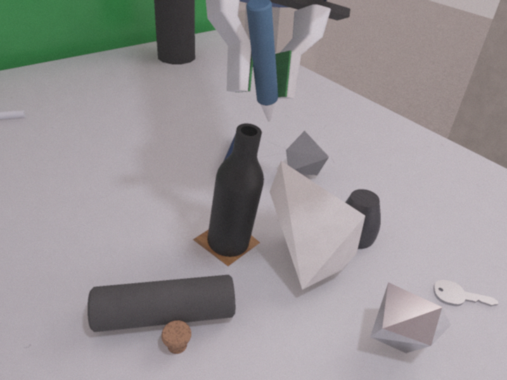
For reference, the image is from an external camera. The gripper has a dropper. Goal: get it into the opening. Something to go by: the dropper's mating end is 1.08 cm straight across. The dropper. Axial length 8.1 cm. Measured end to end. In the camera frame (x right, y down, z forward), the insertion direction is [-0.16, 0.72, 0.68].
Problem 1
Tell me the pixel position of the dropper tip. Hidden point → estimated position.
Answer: [269, 120]
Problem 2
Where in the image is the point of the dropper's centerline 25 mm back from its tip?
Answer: [266, 89]
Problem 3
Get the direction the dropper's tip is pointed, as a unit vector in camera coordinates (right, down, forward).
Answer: [0.10, 0.64, 0.76]
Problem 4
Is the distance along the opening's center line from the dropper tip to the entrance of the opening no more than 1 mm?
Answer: No
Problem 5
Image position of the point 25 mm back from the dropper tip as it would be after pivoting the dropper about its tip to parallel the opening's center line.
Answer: [276, 87]
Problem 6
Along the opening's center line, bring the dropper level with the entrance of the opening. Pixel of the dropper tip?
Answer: [266, 134]
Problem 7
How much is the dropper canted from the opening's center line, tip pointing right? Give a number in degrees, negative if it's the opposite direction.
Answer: 14
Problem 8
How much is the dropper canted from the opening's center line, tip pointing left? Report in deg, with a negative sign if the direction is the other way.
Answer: -14
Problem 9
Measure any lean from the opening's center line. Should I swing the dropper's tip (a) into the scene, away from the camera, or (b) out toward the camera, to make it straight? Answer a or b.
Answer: b
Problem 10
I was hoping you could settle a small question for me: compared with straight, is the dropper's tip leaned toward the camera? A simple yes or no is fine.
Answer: No
